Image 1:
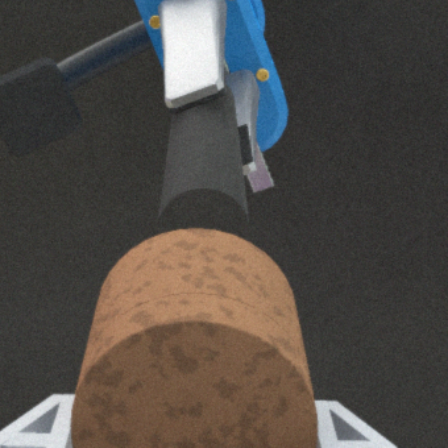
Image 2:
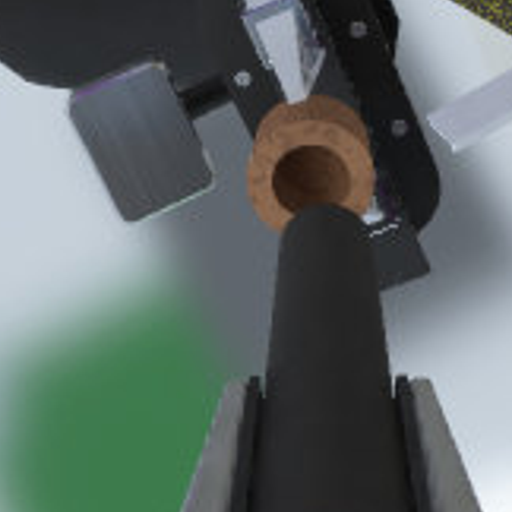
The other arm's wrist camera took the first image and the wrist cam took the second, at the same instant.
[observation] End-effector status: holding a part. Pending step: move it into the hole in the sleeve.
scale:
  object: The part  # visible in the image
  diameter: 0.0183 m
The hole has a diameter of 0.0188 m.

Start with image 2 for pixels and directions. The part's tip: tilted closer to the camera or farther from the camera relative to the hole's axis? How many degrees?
0 degrees
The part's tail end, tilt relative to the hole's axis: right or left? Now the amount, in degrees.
0 degrees
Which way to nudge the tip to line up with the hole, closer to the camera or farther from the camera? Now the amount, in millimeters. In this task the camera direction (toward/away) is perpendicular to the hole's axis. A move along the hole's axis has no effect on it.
Farther, 0.3 mm
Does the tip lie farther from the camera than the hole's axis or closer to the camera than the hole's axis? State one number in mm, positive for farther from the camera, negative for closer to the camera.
-0.3
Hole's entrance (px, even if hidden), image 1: (196, 320)
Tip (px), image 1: (203, 231)
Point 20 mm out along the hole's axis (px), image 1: (197, 255)
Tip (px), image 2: (326, 246)
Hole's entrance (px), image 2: (311, 182)
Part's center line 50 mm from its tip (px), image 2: (328, 401)
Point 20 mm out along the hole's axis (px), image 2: (310, 215)
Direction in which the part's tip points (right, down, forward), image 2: [-0.01, -0.29, 0.96]
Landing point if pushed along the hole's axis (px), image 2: (325, 180)
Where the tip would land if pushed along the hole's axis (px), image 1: (202, 339)
